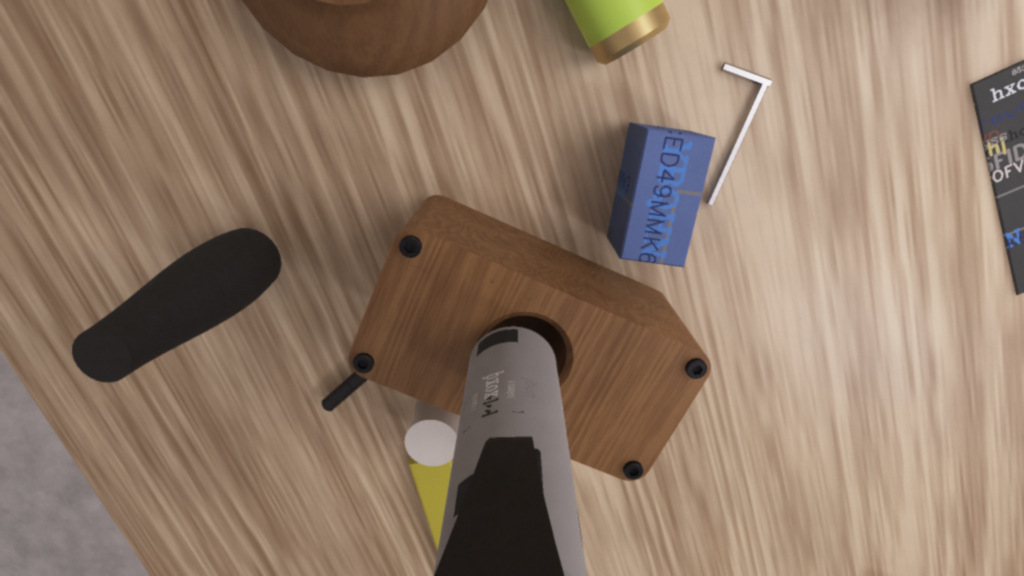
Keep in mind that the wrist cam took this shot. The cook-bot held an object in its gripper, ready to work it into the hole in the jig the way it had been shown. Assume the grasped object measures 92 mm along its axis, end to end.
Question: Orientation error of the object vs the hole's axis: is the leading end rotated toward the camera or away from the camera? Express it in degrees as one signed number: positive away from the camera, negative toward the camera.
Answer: 0
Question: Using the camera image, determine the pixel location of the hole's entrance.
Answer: (523, 357)
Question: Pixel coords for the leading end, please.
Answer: (512, 366)
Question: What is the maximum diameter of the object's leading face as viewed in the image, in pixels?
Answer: 87 px
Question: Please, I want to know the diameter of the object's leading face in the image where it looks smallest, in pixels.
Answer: 78 px
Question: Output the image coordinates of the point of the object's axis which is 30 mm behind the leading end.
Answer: (512, 418)
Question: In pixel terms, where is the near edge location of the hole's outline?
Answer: (523, 317)
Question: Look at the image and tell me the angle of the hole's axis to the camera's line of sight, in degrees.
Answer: 26 degrees
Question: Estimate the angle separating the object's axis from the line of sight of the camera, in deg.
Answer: 27 degrees
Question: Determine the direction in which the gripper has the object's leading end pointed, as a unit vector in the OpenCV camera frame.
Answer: [0.02, -0.33, 0.94]
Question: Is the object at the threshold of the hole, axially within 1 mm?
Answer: no
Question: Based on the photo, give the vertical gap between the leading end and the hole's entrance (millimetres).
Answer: 6.1 mm
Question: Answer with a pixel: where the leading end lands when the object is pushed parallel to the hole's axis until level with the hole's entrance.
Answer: (512, 358)
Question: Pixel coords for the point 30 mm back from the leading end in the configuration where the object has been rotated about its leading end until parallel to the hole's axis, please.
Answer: (512, 418)
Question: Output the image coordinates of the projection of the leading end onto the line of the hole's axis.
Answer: (524, 366)
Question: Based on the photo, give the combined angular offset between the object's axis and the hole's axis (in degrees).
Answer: 0 degrees
